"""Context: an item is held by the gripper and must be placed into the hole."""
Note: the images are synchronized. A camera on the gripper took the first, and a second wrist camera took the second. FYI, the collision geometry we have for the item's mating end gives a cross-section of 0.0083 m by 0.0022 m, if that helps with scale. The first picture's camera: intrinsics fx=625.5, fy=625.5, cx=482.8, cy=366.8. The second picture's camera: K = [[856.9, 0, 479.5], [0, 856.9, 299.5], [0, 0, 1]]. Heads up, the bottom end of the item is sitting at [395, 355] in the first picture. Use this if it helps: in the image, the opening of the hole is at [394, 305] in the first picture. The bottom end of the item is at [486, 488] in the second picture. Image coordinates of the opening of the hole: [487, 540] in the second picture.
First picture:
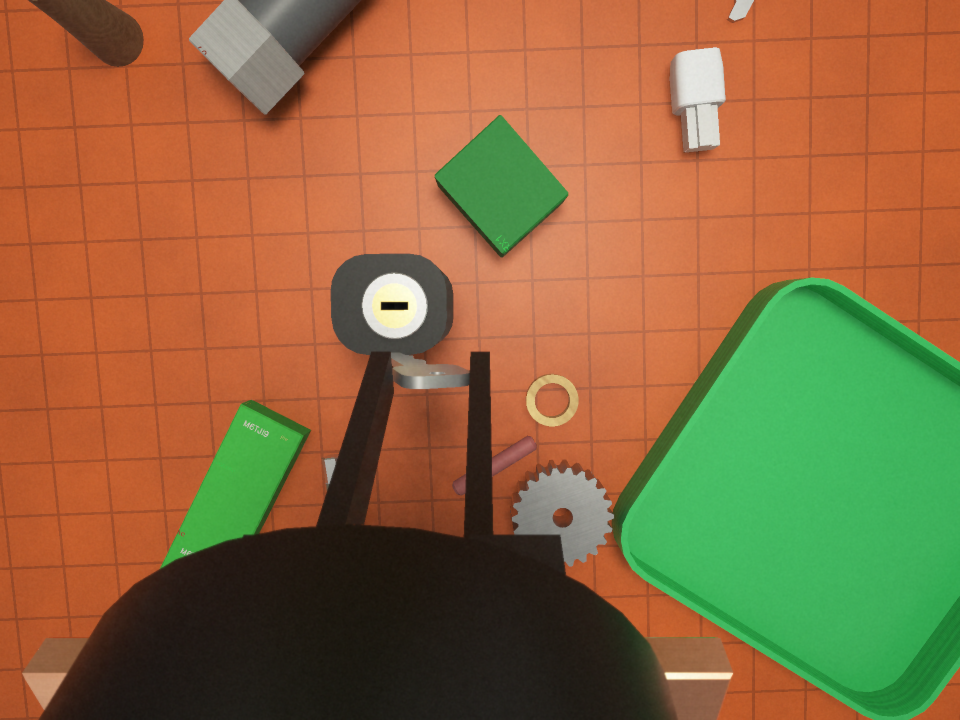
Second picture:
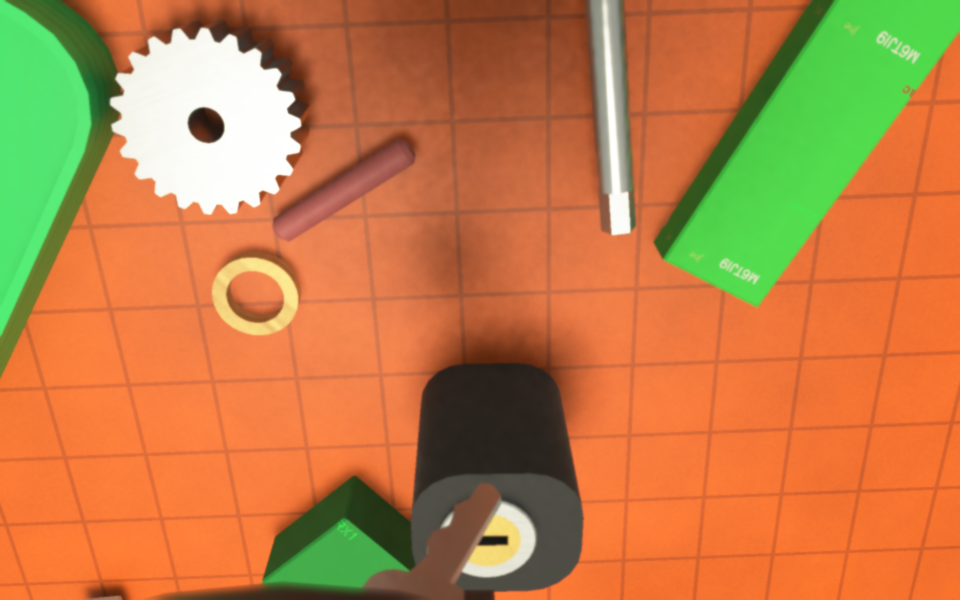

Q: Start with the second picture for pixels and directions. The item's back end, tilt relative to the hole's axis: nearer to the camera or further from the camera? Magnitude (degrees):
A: 5 degrees nearer
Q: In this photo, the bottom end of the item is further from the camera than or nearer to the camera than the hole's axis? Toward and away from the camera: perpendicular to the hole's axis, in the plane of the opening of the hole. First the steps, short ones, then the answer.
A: Leading end at [486, 488], hole at [487, 540]
Gap along the axis ≈ 2.4 mm
Pushed straight in, it lands at [486, 480]
Its miss has a component of 59.6 px nearer to the camera
Scale that way ≈ 3.76 px/mm
Offset = 59.6 / 3.76 = 15.9 mm
Answer: nearer
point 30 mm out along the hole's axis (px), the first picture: [378, 305]
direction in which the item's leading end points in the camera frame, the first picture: [-0.36, -0.15, 0.92]
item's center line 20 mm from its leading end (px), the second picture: [450, 545]
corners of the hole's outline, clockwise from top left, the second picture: [466, 535], [508, 535], [508, 545], [467, 546]
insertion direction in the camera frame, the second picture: [-0.02, -0.43, 0.90]
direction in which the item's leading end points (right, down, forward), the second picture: [0.34, -0.34, 0.87]
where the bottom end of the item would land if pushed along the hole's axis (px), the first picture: [396, 355]
